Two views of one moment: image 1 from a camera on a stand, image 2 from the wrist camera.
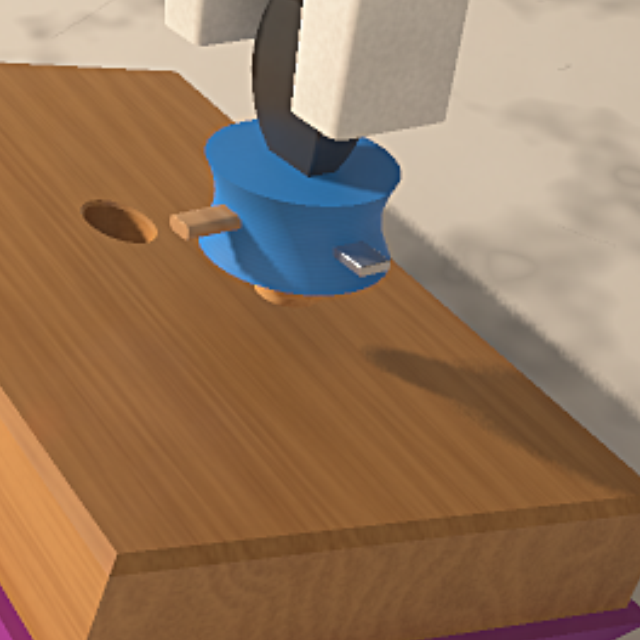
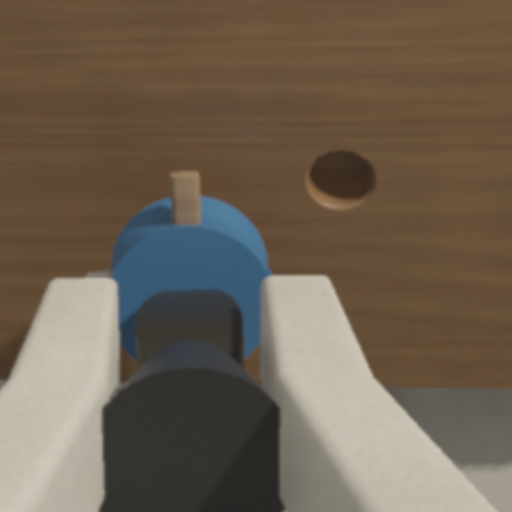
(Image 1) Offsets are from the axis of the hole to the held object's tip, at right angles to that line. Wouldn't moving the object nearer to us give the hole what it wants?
No
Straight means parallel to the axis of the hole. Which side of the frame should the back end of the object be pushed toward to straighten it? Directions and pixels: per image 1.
Right
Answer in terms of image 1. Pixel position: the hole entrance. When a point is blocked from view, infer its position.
x=119, y=221
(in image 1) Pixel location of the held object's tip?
x=288, y=289
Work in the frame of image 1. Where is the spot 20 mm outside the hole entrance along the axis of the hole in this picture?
x=164, y=82
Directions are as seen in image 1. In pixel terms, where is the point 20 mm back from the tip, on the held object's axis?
x=304, y=135
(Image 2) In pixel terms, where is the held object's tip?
x=189, y=250
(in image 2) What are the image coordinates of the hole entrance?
x=340, y=180
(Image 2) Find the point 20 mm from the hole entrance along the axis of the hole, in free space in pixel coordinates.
x=344, y=265
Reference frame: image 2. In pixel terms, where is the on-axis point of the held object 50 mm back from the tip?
x=191, y=445
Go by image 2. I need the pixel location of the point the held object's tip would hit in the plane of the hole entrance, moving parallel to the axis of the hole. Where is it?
x=191, y=232
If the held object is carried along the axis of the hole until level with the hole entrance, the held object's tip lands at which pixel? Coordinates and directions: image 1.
x=276, y=321
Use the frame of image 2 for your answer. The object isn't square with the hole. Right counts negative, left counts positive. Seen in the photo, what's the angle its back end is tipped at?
-5°
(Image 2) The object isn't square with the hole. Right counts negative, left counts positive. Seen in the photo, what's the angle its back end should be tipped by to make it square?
5°
